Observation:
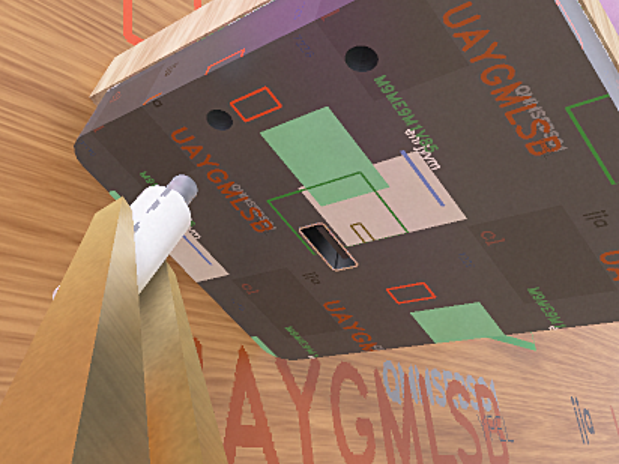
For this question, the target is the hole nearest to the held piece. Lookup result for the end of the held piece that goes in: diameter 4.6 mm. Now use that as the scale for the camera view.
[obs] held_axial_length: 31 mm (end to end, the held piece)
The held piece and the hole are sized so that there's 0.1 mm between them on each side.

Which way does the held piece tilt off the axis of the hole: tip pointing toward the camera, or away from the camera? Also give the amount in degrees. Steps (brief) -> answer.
If it were straight, the held piece would be seen about 50° from end-on
It's seen about 44° from end-on
Its rear end leans 50 - 44 = 6° toward the camera, so its tip points away from the camera
Answer: Away, 6 deg
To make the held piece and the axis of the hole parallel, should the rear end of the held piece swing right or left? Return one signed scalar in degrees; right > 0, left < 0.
11
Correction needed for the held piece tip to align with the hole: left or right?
Right
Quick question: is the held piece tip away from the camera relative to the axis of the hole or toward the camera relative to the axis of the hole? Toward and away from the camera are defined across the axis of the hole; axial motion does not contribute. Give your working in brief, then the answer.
Tip at x=185, y=186, hole at x=219, y=120
Gap along the axis ≈ 14.9 mm
Pushed straight in, it lands at x=209, y=128
Its miss has a component of 11.4 px away from the camera
Scale that way ≈ 4.02 px/mm
Offset = 11.4 / 4.02 = 2.8 mm
Answer: Away
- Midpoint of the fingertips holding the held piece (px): x=135, y=239
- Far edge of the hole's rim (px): x=215, y=129
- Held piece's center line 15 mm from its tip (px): x=141, y=240
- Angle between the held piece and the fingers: 36 deg
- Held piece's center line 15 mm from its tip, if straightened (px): x=155, y=256
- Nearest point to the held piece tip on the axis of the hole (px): x=195, y=178
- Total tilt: 13 deg
